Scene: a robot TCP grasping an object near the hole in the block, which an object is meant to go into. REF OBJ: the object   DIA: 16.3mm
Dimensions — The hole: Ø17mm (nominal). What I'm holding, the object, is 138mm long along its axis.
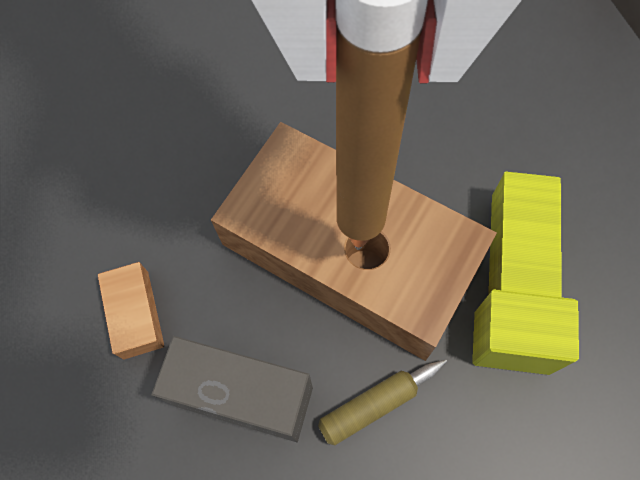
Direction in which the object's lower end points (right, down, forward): [0.02, 0.37, 0.93]

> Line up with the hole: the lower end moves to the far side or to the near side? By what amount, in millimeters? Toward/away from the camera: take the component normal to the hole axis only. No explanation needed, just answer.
Far side, 5 mm

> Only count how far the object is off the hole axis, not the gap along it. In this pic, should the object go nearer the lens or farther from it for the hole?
Farther
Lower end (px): (358, 247)

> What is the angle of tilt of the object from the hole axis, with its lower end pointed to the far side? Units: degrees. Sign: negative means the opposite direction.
0
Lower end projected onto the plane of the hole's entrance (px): (357, 258)
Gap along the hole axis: 12 mm
